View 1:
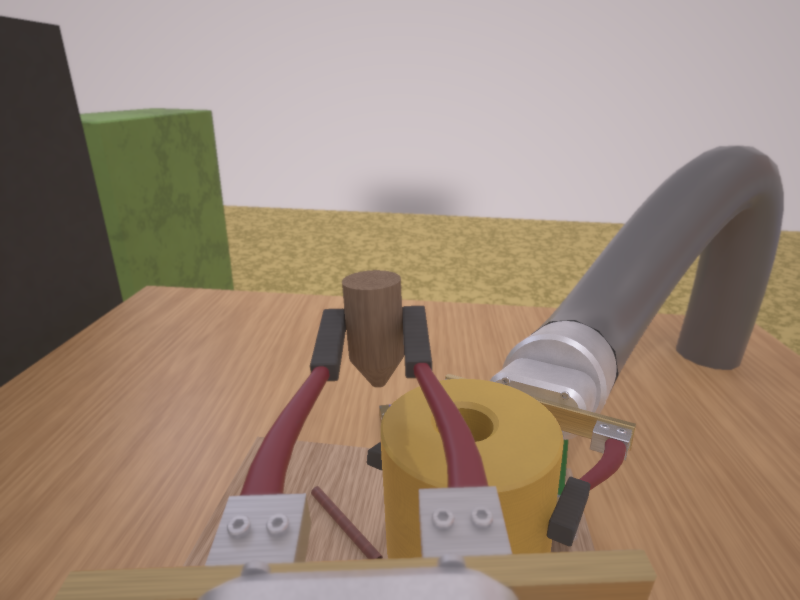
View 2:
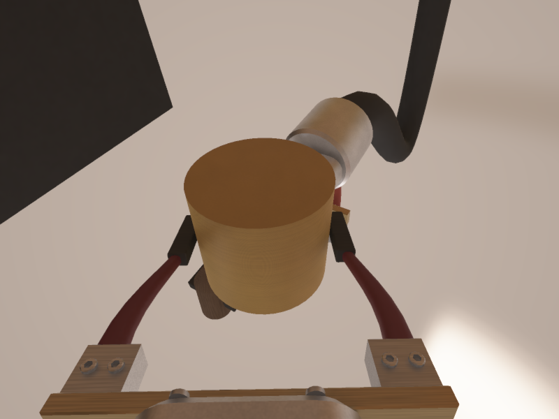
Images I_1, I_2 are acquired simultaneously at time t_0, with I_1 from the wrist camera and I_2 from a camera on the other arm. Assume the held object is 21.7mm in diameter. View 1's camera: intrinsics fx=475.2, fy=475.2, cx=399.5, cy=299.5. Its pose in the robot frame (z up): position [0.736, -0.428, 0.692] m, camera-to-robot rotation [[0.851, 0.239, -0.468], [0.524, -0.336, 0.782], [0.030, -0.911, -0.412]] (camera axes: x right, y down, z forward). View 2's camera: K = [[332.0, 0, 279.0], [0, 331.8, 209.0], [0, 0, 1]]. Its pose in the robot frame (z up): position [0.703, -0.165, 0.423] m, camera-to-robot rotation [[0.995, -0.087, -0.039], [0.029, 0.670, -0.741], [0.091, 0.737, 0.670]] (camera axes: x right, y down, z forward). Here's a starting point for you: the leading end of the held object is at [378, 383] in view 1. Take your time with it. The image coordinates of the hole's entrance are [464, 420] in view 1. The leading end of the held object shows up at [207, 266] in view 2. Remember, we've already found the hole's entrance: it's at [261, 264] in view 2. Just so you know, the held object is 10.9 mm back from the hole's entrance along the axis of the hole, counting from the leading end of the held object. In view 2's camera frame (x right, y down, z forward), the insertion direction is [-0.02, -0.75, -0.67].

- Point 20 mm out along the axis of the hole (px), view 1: [465, 375]
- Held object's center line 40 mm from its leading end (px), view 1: [372, 290]
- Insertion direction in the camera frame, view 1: [0.03, 0.93, 0.37]
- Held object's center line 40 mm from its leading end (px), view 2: [216, 302]
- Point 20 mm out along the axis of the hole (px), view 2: [263, 284]
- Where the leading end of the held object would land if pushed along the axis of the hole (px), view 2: [204, 255]
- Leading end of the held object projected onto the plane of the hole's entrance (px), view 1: [380, 406]

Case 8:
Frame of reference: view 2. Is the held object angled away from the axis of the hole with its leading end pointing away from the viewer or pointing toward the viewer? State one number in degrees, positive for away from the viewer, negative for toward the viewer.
-1

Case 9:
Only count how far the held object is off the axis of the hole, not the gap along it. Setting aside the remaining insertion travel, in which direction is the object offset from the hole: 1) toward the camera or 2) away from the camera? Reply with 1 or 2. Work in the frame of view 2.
2

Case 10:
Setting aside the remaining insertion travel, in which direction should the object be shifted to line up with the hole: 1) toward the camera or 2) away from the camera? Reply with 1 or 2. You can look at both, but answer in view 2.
1

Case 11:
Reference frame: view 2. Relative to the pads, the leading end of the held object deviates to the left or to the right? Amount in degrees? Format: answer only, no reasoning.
Right, 1 degree

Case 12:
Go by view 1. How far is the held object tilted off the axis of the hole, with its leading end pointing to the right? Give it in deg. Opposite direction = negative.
1
